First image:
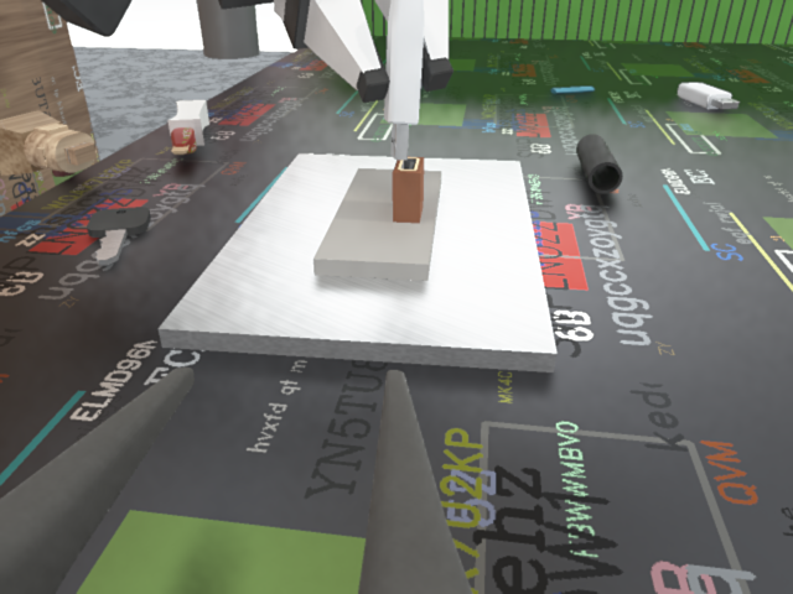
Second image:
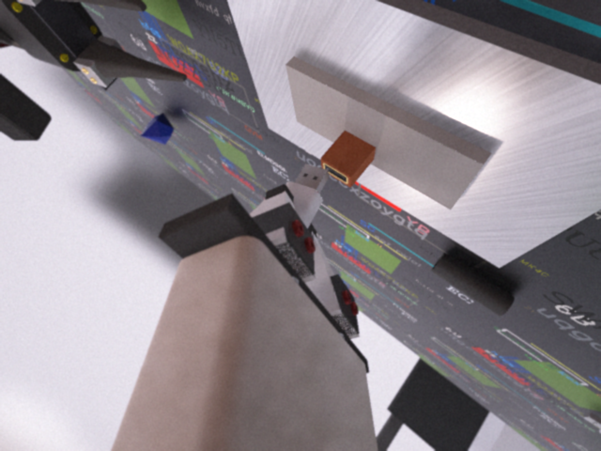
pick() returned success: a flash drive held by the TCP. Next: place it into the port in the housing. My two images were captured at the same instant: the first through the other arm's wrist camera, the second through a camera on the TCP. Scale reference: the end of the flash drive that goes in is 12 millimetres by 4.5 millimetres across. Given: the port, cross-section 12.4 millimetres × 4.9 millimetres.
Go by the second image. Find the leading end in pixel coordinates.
(317, 169)
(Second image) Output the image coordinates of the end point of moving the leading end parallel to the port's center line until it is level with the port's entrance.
(323, 162)
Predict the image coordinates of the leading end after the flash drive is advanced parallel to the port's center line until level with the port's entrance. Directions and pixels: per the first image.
(398, 169)
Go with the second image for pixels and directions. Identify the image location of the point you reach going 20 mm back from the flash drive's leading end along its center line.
(296, 205)
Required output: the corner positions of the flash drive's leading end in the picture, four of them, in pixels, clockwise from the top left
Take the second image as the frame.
(305, 163), (327, 169), (330, 175), (308, 169)
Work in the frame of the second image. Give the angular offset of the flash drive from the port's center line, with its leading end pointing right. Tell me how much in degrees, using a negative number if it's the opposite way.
-10
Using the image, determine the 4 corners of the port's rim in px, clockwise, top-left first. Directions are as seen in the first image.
(403, 158), (417, 158), (414, 169), (400, 169)
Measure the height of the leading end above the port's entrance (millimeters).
4 mm
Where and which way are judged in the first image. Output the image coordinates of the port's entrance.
(408, 163)
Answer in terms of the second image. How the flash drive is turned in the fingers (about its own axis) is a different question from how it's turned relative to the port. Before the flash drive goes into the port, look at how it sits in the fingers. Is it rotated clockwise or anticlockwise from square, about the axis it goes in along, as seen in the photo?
It's rotated clockwise from square.
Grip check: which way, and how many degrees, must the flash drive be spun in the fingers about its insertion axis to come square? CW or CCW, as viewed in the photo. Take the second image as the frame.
CCW 18°
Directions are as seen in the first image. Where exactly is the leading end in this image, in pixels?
(398, 157)
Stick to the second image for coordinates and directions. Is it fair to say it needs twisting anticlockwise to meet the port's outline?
No
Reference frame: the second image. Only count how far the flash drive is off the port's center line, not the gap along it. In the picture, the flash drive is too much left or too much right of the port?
Too much left
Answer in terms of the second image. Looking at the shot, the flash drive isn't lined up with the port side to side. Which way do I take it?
Right
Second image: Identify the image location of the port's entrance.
(335, 173)
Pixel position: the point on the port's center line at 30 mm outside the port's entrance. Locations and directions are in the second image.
(294, 221)
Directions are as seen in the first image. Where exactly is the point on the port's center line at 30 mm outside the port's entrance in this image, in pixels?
(409, 76)
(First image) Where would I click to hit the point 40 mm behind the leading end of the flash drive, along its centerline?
(405, 32)
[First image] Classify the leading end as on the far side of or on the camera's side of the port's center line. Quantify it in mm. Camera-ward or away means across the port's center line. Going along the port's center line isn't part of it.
camera's side, 7 mm
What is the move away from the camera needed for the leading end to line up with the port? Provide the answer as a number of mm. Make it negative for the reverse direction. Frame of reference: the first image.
7
